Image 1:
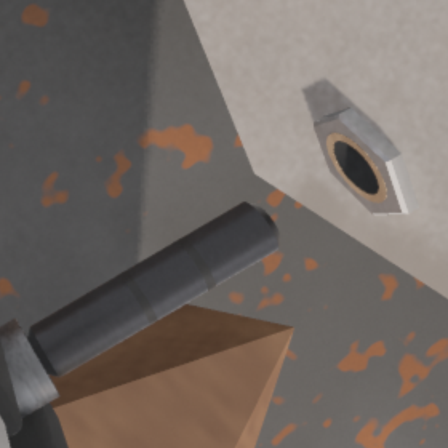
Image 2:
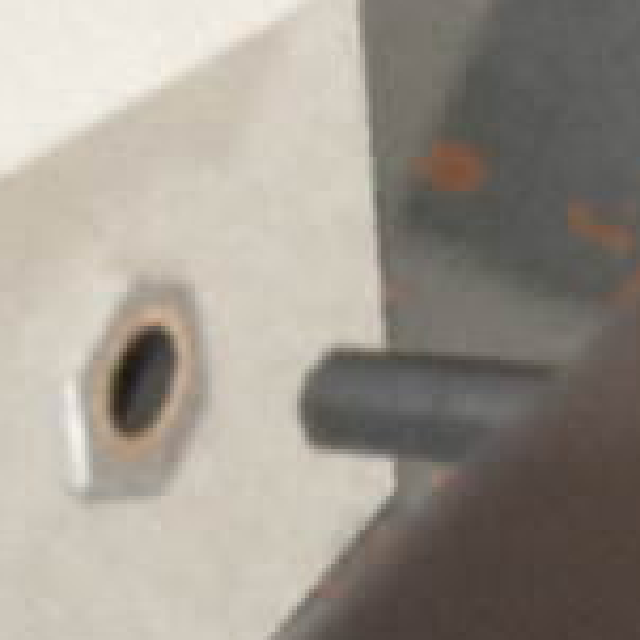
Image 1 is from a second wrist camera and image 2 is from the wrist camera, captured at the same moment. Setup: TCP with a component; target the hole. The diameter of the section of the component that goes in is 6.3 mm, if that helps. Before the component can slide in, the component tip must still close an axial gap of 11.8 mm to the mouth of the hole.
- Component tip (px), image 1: (266, 221)
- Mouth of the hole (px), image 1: (355, 167)
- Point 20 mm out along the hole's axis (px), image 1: (203, 256)
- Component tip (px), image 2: (316, 396)
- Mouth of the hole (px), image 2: (143, 380)
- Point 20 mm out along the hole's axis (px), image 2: (441, 409)
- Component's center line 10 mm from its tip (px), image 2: (468, 410)
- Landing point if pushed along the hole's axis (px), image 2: (141, 379)
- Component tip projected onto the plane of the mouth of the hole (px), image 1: (356, 169)
